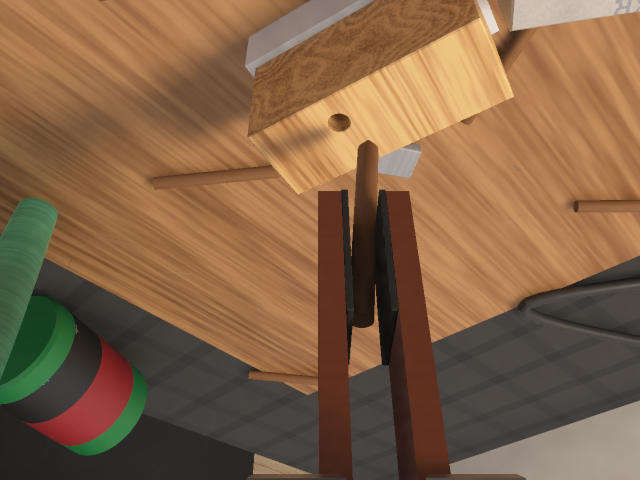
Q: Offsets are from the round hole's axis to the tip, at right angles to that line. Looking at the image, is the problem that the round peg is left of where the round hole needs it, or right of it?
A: It's right of it.
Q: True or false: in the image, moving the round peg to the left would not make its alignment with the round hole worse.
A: True
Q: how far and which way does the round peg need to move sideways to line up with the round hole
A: 8.0 mm left
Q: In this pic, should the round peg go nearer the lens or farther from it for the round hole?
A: Farther
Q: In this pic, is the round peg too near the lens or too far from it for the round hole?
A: Too near
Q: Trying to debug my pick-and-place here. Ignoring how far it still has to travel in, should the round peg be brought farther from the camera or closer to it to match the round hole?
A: Farther
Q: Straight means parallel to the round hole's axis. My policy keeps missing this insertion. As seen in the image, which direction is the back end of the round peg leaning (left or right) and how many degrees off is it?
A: Left, 5 degrees
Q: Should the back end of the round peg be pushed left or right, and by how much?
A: Right, 5°
